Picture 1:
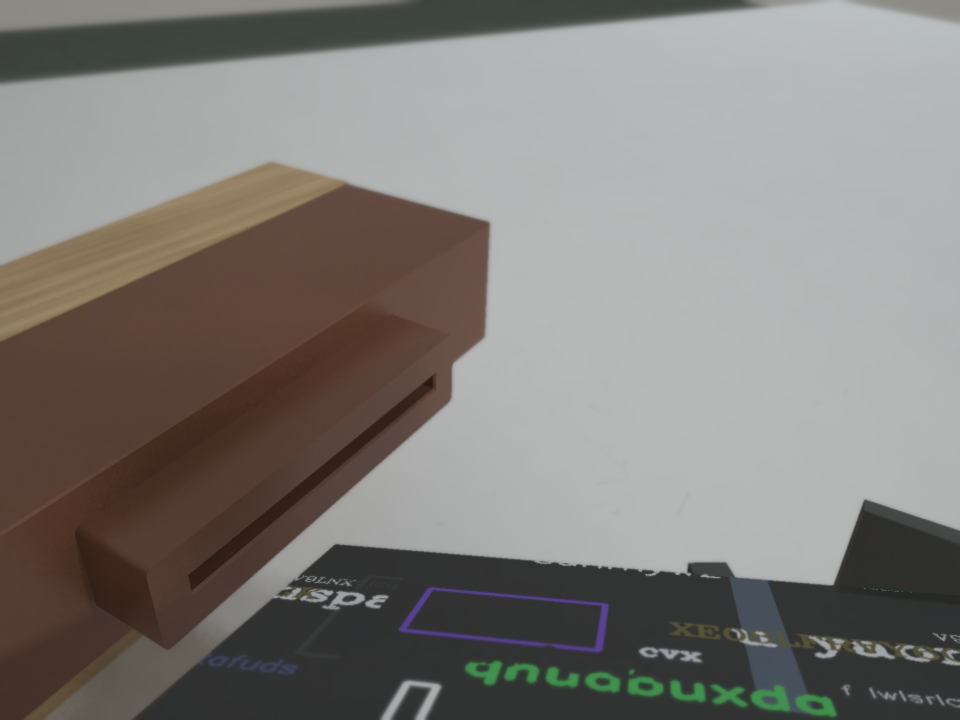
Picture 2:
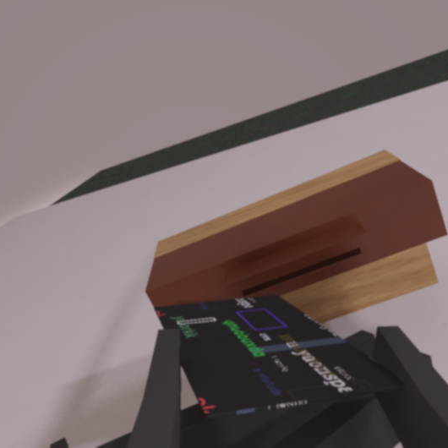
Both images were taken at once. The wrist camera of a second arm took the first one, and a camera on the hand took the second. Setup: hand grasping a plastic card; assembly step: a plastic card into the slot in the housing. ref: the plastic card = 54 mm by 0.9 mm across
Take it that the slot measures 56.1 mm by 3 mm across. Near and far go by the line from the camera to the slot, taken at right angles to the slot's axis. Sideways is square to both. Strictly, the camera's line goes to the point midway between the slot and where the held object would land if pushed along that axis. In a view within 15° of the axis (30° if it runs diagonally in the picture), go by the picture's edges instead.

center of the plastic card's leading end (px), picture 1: [237, 630]
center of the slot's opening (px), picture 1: [333, 466]
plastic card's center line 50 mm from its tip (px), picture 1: [731, 683]
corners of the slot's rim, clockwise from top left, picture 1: [190, 575], [435, 375], [434, 388], [193, 591]
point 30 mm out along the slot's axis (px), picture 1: [503, 543]
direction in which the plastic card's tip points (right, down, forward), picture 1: [-0.98, -0.03, 0.20]
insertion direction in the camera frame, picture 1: [-0.86, -0.30, 0.42]
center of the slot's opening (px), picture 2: [300, 273]
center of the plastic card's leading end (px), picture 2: [217, 301]
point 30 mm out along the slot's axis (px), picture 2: [313, 308]
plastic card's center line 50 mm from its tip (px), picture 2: [260, 345]
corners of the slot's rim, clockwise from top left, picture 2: [241, 291], [359, 248], [361, 253], [243, 297]
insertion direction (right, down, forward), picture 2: [0.04, -0.35, 0.94]
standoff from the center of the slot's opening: 1.78 cm
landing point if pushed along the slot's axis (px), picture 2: [217, 281]
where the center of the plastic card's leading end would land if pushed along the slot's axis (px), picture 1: [122, 562]

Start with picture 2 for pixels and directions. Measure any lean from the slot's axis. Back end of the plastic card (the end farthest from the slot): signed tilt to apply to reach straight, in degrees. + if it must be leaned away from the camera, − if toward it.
11°

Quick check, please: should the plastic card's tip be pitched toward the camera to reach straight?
Yes

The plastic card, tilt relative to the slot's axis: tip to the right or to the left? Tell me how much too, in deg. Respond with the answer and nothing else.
left, 18°

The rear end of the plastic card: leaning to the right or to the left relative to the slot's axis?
right

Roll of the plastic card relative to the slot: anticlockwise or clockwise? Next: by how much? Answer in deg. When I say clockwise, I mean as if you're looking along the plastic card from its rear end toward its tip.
clockwise, 24°

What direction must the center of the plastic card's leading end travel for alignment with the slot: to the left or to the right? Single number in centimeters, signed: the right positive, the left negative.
3.77

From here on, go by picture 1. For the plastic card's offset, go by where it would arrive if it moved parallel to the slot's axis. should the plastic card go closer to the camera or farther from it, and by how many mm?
farther from the camera, 30.3 mm

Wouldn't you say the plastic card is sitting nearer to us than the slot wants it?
Yes

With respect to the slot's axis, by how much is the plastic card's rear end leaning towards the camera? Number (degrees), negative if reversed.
-7
